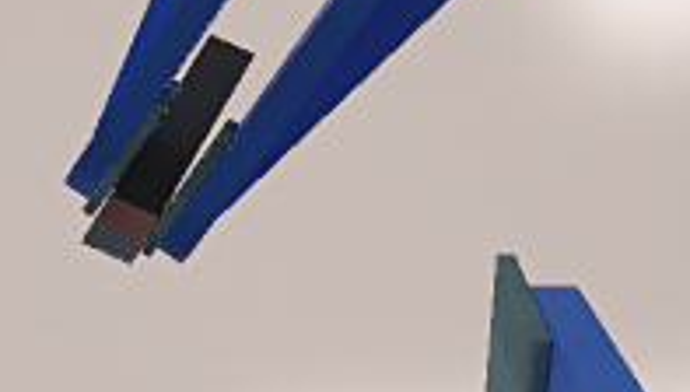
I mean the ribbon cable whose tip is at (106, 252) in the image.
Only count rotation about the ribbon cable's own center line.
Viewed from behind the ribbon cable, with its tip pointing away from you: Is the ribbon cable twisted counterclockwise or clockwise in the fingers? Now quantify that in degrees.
Clockwise, 12°
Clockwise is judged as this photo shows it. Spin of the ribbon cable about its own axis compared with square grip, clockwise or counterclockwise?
Counterclockwise
